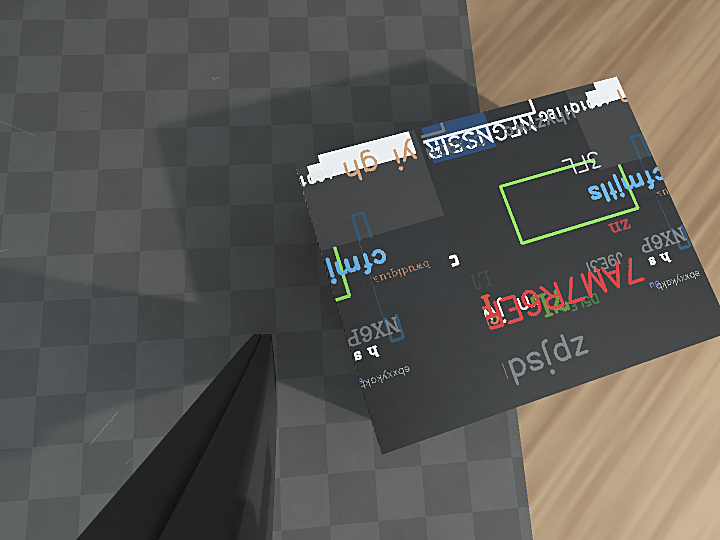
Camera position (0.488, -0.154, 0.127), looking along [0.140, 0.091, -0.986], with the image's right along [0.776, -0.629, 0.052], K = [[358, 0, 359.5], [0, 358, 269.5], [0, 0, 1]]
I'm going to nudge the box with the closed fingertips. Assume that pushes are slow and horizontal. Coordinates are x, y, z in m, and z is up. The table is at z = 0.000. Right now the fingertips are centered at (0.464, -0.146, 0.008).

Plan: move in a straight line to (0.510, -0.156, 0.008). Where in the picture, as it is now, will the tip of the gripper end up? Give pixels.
(397, 289)

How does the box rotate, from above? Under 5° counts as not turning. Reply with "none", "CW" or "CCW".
none
